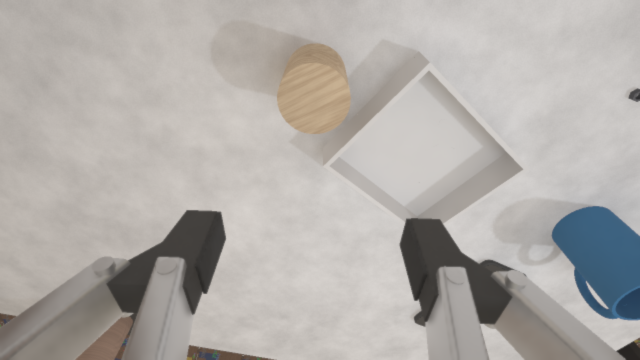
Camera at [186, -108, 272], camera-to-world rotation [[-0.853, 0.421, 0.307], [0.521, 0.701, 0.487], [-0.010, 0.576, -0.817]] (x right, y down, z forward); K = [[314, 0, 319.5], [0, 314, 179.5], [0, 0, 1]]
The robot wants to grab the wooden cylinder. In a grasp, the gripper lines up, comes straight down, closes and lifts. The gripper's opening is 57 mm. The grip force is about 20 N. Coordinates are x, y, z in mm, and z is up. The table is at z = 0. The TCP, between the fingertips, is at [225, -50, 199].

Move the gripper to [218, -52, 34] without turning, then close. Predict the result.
A finger hits the wooden cylinder on the way in.

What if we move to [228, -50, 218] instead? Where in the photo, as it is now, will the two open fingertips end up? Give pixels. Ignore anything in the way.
[196, 279] and [406, 286]

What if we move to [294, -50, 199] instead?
[88, 292] and [236, 297]
